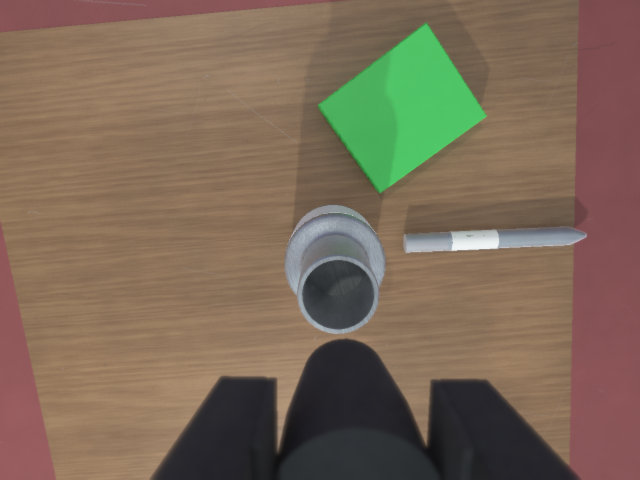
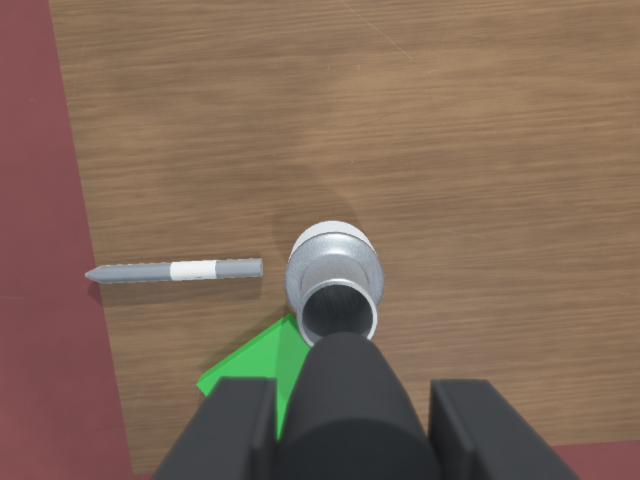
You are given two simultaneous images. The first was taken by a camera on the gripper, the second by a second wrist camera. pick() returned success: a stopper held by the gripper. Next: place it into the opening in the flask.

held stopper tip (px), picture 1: (344, 377)
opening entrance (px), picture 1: (338, 295)
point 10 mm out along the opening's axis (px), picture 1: (339, 306)
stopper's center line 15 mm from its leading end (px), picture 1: (348, 423)
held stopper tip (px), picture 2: (344, 371)
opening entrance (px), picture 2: (337, 318)
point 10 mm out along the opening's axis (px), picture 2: (338, 332)
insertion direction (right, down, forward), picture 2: [0.01, -0.17, 0.98]
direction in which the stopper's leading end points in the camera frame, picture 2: [0.01, -0.17, 0.98]
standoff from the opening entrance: 39.8 mm
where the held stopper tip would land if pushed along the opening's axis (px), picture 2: (337, 304)
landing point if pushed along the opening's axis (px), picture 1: (337, 309)
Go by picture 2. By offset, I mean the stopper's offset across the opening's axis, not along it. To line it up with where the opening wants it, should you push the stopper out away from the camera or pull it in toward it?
Push out
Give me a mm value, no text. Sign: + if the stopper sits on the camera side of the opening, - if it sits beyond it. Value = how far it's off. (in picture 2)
4.2
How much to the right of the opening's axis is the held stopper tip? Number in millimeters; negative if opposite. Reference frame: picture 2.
0.5
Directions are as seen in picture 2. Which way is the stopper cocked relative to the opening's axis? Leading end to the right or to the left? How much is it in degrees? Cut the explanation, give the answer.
0°
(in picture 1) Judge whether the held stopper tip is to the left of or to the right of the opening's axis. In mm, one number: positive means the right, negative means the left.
-0.5
